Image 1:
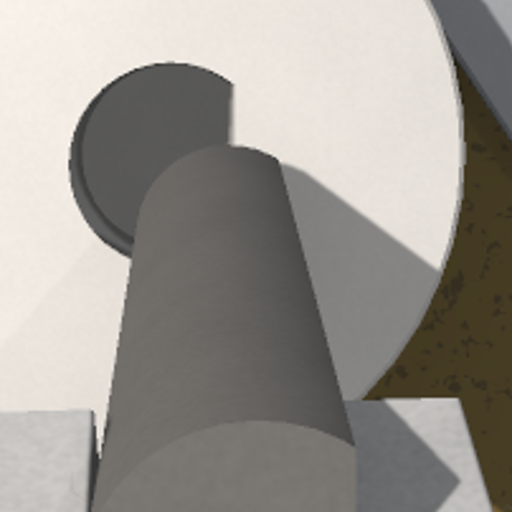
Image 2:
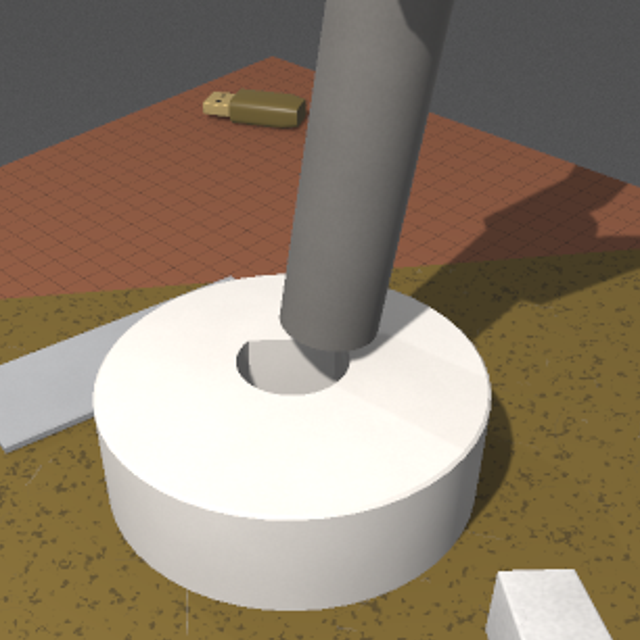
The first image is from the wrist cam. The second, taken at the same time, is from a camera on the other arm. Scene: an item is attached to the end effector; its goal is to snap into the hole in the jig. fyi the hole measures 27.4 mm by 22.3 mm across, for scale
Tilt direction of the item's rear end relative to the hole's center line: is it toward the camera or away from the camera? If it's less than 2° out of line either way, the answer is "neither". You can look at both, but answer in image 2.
neither
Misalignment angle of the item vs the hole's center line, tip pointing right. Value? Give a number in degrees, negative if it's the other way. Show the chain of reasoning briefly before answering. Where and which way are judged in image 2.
Tip at (328, 321)
50 mm back along its center line: (366, 121)
If it were straight, that would be at (334, 120)
The difference has a component of 32.3 px right
At about 4.87 px/mm, that's 32.3 / 4.87 = 6.6 mm
Its rear end leans asin(6.6 / 50) = 8° that way, so its tip points left
So: -8
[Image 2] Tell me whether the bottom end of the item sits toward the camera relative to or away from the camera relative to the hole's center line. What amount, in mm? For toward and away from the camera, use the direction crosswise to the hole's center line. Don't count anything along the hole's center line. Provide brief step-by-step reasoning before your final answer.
Tip at (328, 321), hole at (292, 360)
Gap along the axis ≈ 5.7 mm
Pushed straight in, it lands at (328, 341)
Its miss has a component of 18.8 px away from the camera
Scale that way ≈ 2.43 px/mm
Offset = 18.8 / 2.43 = 7.7 mm
So: 7.7 mm away
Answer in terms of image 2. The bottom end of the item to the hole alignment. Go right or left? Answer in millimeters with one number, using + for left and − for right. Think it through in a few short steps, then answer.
Tip at (328, 321), hole at (292, 360)
Gap along the axis ≈ 5.7 mm
Pushed straight in, it lands at (328, 341)
Its miss has a component of 35.4 px right
Scale that way ≈ 4.13 px/mm
Offset = 35.4 / 4.13 = 8.6 mm
So: 8.6
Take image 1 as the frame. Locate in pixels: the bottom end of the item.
(228, 235)
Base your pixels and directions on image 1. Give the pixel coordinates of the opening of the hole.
(171, 165)
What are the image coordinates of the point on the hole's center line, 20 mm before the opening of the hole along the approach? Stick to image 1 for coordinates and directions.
(169, 174)
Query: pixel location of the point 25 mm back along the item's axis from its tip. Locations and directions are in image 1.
(232, 284)
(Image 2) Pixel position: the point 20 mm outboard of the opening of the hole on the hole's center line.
(292, 288)
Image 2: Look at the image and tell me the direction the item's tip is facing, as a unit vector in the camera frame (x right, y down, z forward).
[-0.08, 0.71, 0.70]
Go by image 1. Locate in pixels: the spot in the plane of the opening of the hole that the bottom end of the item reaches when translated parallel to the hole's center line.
(227, 231)
